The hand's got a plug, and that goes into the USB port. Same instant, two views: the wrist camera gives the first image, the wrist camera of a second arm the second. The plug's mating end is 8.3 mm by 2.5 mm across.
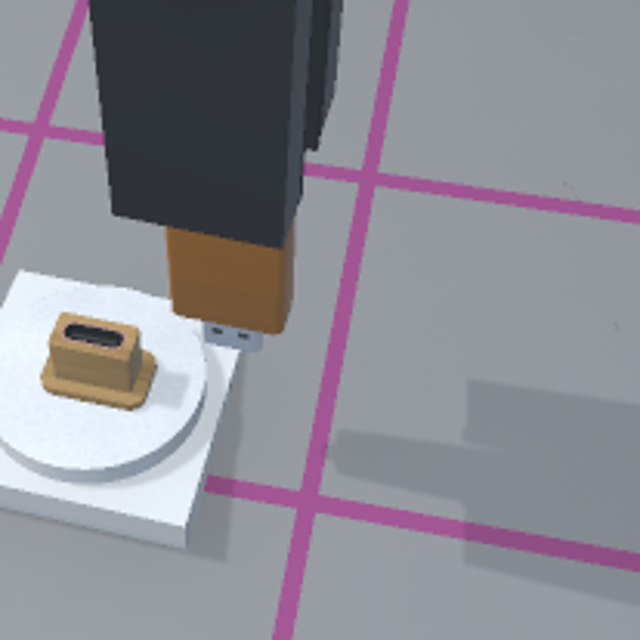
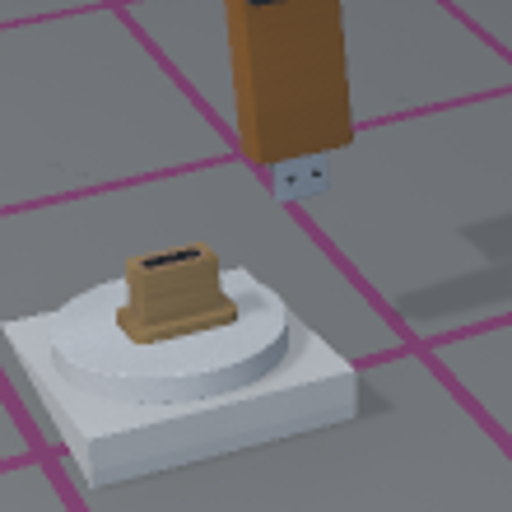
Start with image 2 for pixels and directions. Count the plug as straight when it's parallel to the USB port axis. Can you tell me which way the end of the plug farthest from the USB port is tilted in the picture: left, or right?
Left
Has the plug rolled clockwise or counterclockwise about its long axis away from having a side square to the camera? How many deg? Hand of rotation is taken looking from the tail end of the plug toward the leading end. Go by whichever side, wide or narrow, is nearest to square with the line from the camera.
Can't tell exactly from this view: probably between 5° clockwise and 33° counterclockwise. I'd look again from closer, or from another side.
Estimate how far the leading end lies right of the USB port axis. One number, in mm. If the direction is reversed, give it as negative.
19
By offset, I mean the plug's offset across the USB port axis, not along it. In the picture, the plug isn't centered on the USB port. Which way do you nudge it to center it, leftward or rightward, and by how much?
Leftward, 19 mm
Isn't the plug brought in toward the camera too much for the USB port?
No
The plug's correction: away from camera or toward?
Toward the camera.
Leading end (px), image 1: (233, 342)
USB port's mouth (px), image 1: (93, 335)
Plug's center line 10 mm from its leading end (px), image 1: (232, 293)
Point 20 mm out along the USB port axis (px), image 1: (79, 239)
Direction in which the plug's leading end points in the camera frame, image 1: [0.02, 0.65, 0.76]
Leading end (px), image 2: (302, 195)
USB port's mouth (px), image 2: (171, 258)
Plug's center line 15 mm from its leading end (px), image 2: (292, 95)
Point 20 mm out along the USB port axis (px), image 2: (159, 123)
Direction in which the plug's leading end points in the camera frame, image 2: [0.07, 0.97, 0.25]
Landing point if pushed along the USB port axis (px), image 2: (304, 227)
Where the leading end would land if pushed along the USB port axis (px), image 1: (233, 364)
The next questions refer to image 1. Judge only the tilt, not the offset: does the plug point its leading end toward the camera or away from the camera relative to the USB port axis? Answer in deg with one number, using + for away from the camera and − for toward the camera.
-2
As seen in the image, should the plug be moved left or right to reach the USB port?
Left
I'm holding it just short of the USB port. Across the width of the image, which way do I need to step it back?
To the left.
